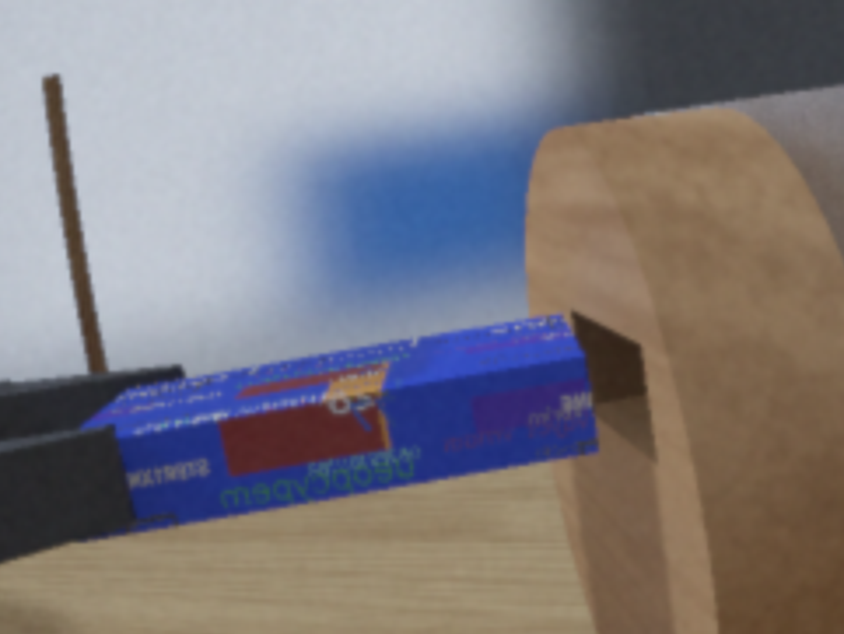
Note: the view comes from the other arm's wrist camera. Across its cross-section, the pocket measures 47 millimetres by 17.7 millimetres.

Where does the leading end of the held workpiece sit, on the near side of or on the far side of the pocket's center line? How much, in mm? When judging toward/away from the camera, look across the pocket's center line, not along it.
Unclear from this view: probably between 8.0 mm to the near side and 4.0 mm to the far side. I'd look again from closer, or from another side.
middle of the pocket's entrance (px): [609, 379]
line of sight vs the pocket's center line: 77.8°
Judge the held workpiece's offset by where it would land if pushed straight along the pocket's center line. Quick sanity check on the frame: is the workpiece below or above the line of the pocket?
Above
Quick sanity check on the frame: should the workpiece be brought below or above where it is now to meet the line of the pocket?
Below
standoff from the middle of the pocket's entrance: 4.6 mm
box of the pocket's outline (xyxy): [570, 308, 658, 465]
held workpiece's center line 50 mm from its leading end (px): [270, 429]
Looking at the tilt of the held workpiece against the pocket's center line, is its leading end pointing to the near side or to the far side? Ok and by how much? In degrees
near side, 7.5°
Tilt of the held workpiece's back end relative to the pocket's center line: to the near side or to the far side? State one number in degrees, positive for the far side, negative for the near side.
7.5
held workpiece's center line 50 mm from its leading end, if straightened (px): [266, 437]
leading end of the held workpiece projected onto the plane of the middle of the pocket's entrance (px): [606, 370]
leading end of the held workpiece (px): [578, 375]
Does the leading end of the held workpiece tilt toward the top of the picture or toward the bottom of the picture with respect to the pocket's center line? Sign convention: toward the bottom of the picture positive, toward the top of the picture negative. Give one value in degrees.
1.4
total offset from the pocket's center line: 1.7 mm
